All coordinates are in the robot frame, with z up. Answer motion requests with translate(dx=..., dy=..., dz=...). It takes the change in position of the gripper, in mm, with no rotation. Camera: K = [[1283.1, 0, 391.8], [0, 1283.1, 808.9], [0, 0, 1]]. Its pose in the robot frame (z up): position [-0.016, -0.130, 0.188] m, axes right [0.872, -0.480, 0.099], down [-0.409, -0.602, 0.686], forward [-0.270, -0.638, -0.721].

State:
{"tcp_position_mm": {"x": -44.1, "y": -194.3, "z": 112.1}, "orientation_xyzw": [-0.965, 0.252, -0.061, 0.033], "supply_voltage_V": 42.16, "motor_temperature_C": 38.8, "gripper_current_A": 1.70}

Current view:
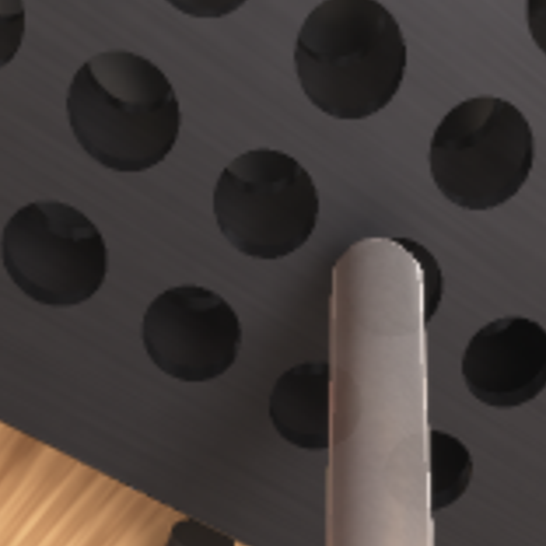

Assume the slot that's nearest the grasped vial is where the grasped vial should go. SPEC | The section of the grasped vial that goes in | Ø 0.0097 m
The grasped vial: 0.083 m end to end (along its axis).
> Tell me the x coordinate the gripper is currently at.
-44.1

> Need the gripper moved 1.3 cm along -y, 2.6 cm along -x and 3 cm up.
translate(dx=-26.0, dy=-13.0, dz=30.0)

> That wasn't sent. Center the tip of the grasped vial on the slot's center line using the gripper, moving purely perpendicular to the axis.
translate(dx=0.4, dy=-3.8, dz=0.0)
